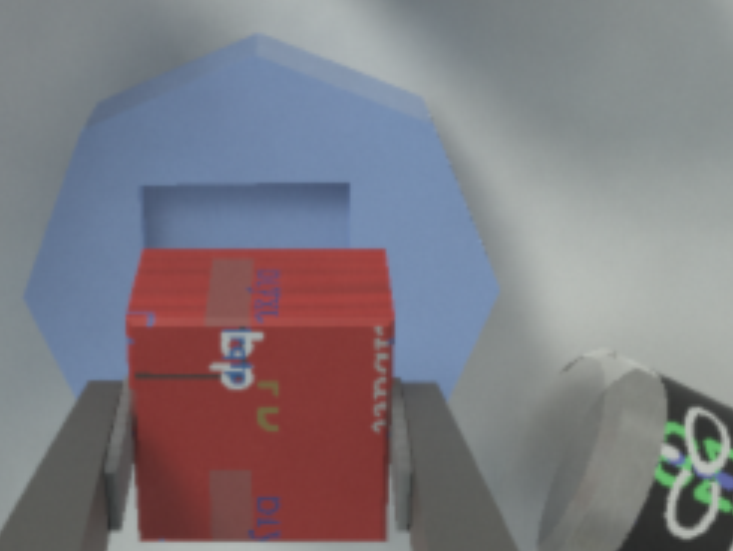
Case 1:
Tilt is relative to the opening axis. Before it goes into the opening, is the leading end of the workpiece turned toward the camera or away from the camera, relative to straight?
toward
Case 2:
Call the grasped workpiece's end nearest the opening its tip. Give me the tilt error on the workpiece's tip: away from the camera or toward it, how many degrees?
Toward the camera, 4°
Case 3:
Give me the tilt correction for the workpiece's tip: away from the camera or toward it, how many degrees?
Away from the camera, 4°
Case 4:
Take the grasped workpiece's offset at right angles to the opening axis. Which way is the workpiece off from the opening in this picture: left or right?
right
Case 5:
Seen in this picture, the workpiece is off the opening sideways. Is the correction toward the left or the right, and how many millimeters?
Toward the left, 3 mm
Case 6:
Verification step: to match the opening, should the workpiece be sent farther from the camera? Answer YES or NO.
YES
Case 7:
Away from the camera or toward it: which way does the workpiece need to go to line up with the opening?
away
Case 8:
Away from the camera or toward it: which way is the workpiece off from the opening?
toward
